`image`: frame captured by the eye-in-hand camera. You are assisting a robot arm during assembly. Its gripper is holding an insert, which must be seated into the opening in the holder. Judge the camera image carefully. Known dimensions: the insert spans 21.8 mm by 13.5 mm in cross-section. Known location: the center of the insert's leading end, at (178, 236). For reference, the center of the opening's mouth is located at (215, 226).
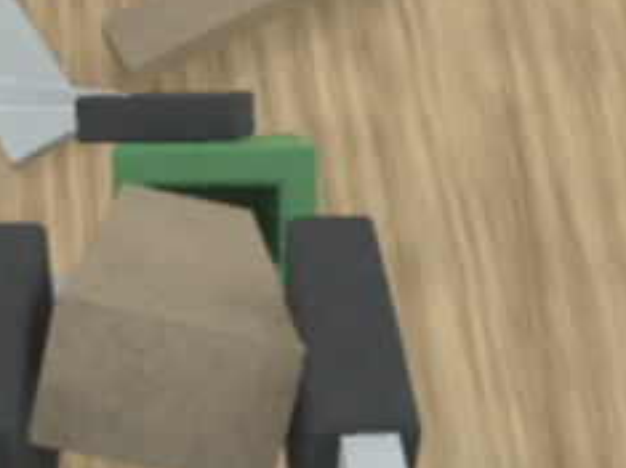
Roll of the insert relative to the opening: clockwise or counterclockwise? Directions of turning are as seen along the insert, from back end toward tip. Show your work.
Across its tip, its midline runs from (115, 222) to (241, 249)
Matched to the opening, that would run from (113, 237) to (243, 234)
So it's rolled about 14° clockwise
Final answer: clockwise
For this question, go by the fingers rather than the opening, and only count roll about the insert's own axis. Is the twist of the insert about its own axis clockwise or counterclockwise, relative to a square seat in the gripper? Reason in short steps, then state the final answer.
Across its tip, its midline runs from (115, 222) to (241, 249)
Square in the fingers, that would run from (113, 237) to (243, 234)
So it's rolled about 14° clockwise
Final answer: clockwise
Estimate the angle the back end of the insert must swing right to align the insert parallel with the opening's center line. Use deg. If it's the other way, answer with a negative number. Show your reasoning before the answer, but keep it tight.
Tip at (178, 236)
50 mm back along its center line: (173, 292)
If it were straight, that would be at (173, 292)
The difference has a component of 0.0 px right
At about 7.96 px/mm, that's 0.0 / 7.96 = 0.0 mm
Its back end leans asin(0.0 / 50) = 0° that way
Final answer: 0
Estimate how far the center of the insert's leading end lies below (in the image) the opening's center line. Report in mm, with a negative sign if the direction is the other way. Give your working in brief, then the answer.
Tip at (178, 236), opening at (215, 226)
Gap along the axis ≈ 4.9 mm
Pushed straight in, it lands at (179, 231)
Its miss has a component of 5.1 px down in the image
Scale that way ≈ 5.75 px/mm
Offset = 5.1 / 5.75 = 0.9 mm
Final answer: 0.9
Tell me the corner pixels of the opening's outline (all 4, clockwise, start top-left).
(149, 187), (280, 184), (280, 265), (151, 268)
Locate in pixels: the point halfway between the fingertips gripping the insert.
(169, 318)
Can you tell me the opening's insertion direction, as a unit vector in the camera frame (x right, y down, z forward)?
[0.01, -0.09, 1.00]
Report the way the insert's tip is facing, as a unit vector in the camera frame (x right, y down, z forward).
[0.01, -0.09, 1.00]
